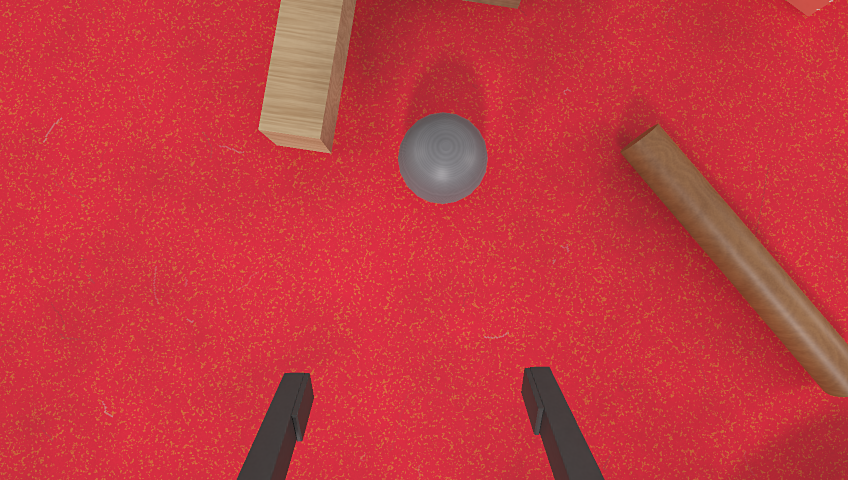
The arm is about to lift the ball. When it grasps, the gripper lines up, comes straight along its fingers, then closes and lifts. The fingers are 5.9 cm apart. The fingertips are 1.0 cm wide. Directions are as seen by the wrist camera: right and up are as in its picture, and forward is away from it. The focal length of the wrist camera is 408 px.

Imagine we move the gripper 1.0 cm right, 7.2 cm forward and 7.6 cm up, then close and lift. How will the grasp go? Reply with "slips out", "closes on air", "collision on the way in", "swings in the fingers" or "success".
success
